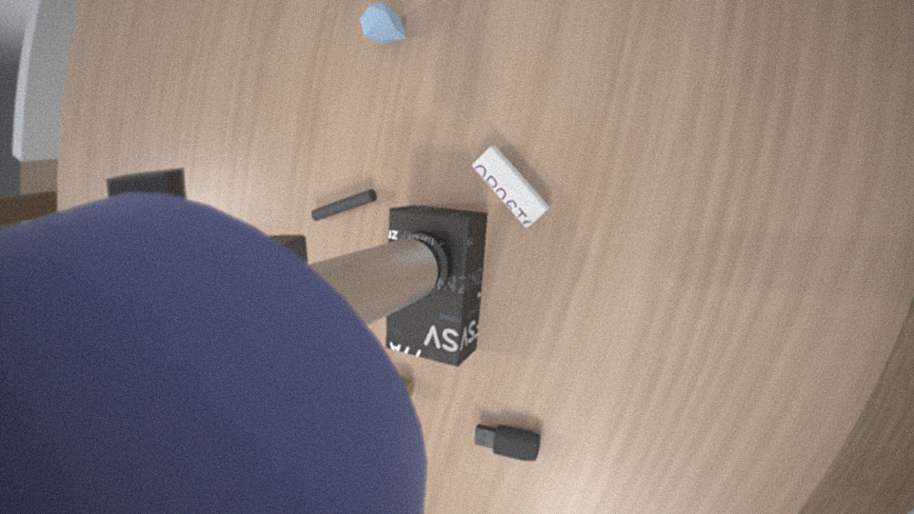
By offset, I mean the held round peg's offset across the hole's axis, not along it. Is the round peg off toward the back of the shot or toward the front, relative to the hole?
Toward the front
